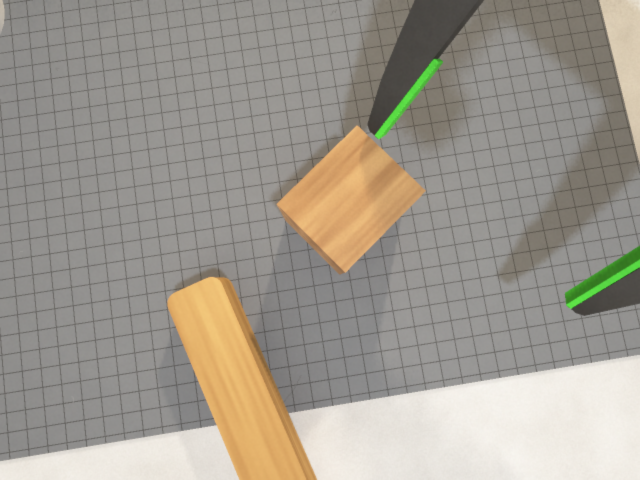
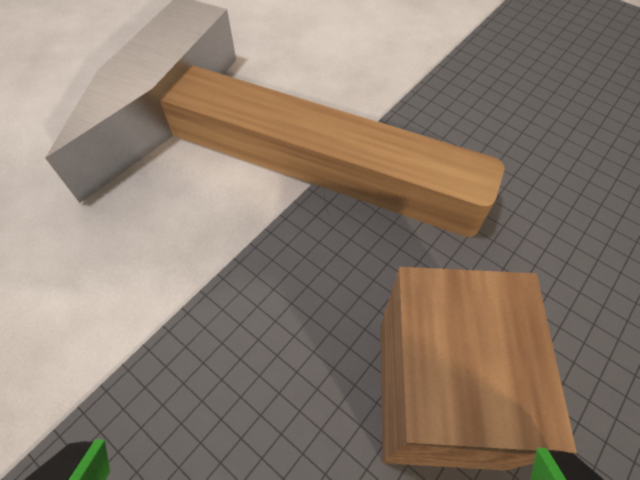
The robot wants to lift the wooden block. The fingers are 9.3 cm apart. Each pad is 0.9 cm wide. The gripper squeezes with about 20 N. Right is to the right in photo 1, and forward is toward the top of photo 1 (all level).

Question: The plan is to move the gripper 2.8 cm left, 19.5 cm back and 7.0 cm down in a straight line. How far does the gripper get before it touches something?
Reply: About 0.4 cm
